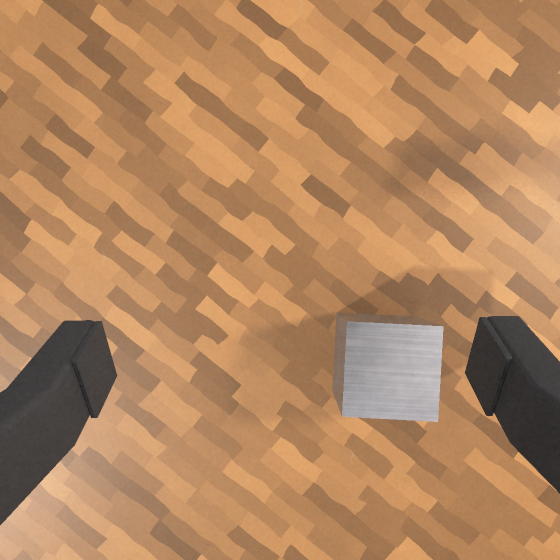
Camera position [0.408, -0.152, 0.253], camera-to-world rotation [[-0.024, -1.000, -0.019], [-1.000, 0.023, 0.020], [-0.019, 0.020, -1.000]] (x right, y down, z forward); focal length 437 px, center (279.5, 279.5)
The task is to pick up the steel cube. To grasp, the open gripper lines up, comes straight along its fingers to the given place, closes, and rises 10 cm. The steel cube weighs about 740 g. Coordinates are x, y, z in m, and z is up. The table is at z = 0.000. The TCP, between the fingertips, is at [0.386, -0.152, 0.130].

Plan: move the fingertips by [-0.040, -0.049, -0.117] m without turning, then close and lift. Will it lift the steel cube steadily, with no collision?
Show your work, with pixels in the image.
Open fingertips: [287, 382] and [474, 380]
Their height above the table: 0.013 m
Way in: clear.
The fingers overlap it by 0.034 m from their tips.
Width at the pads: 0.045 m
Once gripped, the pads press on it head-on.
Weight: about 740 g
Center of mass: [382, 361]
The pads can hold that.
Answer: Yes.
